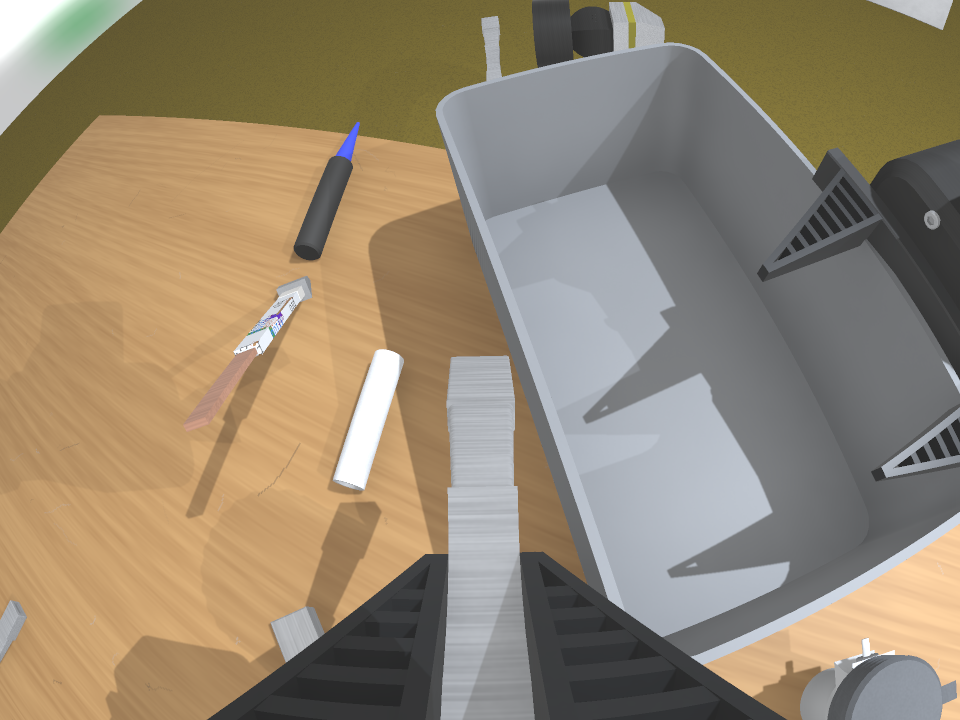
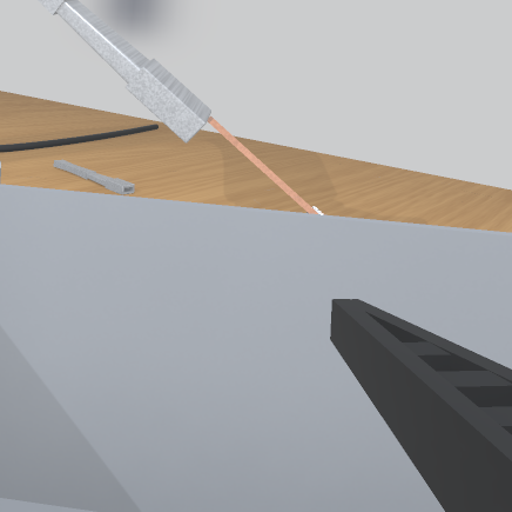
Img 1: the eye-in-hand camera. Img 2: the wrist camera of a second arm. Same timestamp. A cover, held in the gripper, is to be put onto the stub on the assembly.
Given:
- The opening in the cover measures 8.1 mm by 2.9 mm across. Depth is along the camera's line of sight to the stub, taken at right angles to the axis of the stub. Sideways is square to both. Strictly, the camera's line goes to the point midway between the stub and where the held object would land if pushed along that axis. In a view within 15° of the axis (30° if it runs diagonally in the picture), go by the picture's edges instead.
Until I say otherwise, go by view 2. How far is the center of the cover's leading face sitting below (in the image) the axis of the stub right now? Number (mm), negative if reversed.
3.4
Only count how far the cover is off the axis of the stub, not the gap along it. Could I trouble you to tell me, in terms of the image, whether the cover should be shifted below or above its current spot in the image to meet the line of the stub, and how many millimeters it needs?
Above, 3.4 mm
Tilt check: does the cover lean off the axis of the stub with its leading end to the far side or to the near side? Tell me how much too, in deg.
6° to the near side
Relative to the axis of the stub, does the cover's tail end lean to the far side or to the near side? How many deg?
6° to the far side
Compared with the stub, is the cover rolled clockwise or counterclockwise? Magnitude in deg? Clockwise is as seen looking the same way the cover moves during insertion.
16° clockwise
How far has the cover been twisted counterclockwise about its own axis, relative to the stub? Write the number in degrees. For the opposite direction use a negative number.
-16
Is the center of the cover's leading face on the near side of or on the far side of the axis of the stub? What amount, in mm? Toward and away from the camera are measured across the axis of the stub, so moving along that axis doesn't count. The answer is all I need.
74.8 mm to the near side
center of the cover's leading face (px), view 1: x=480, y=370
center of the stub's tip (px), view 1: x=195, y=424
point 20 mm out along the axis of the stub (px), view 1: x=167, y=466
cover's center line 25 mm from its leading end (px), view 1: x=481, y=434
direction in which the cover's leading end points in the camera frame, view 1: [-0.01, -0.41, 0.91]
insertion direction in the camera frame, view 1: [-0.11, -0.38, 0.92]
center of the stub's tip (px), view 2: x=209, y=119
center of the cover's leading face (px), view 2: x=199, y=126
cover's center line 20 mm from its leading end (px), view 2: x=135, y=68
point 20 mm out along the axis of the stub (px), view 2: x=168, y=81
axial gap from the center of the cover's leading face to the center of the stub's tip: 15.8 mm
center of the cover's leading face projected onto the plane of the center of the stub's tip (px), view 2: x=250, y=172
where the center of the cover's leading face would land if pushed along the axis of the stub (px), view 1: x=472, y=343
